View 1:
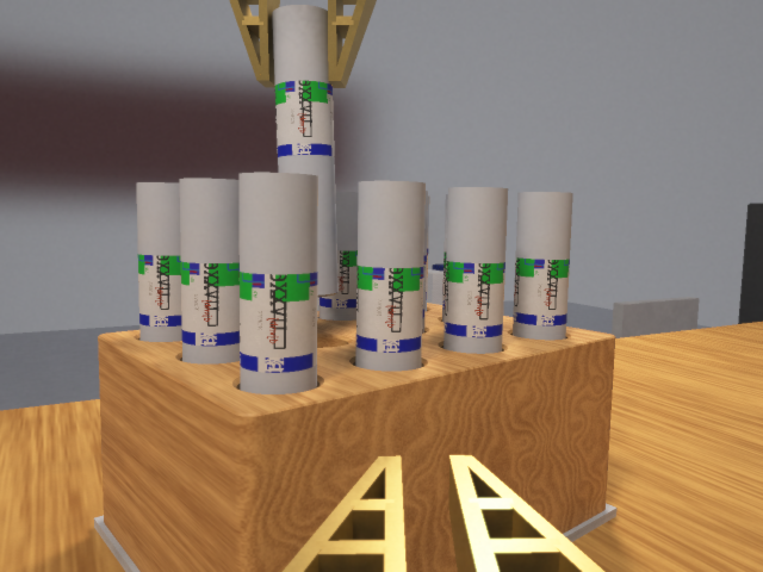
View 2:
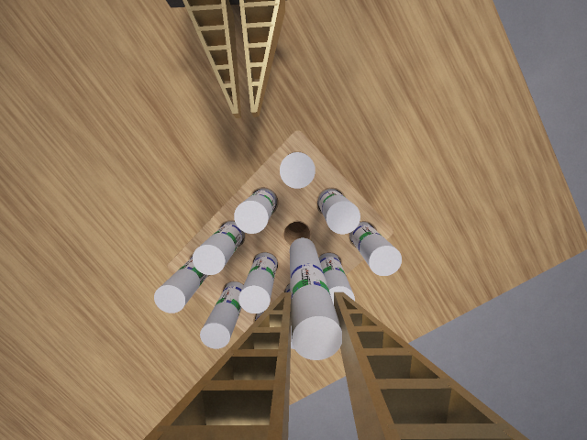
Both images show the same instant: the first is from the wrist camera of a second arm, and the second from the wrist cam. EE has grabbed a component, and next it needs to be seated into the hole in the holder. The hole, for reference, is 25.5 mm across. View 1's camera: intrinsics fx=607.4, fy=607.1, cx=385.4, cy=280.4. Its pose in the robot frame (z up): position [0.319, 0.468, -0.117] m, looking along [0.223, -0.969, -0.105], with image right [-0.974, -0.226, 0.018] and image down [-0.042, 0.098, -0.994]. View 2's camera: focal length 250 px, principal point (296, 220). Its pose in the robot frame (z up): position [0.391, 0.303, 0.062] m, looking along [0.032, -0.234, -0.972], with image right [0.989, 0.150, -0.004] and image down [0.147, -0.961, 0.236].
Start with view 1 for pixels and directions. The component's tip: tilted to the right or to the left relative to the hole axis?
right

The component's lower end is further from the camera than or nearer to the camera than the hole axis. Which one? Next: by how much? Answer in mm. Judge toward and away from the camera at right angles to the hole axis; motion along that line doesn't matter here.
10 mm further

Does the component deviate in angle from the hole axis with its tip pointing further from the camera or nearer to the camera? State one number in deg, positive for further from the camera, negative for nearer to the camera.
-1
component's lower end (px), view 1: (311, 294)
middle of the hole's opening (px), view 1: (318, 340)
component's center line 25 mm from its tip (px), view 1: (309, 235)
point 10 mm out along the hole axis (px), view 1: (318, 316)
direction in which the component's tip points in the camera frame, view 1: [0.02, 0.99, 0.10]
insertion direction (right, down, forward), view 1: [-0.02, 0.99, 0.10]
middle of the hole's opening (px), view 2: (297, 234)
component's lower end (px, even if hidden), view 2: (302, 249)
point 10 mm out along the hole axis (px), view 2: (297, 238)
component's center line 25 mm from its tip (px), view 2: (304, 260)
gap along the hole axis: 18 mm
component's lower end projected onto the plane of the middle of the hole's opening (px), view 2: (302, 243)
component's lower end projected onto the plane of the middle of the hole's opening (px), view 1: (310, 335)
